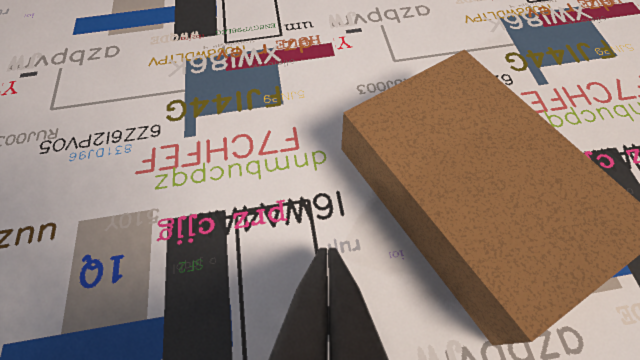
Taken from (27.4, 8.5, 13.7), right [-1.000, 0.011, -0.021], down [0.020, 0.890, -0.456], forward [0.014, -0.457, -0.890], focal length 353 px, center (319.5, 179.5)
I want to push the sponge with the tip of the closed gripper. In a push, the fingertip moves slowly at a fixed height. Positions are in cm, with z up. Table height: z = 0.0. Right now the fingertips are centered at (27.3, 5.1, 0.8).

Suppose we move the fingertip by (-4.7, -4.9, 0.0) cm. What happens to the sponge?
It slides, and turns clockwise by about 25° (seen from above).

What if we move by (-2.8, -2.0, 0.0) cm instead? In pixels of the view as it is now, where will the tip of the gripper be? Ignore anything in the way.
(397, 206)

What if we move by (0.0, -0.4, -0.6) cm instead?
(327, 253)

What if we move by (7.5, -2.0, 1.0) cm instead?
(123, 202)
